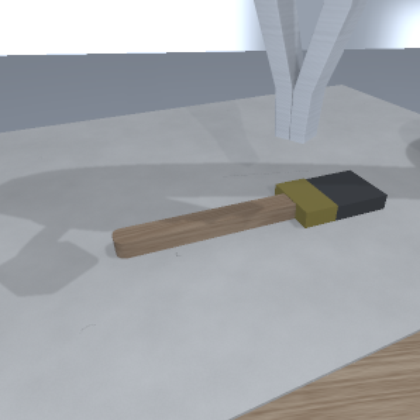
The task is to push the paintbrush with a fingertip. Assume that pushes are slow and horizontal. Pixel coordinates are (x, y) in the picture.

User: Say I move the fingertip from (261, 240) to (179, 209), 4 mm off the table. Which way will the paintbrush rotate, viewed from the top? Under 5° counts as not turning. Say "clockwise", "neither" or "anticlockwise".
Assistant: clockwise
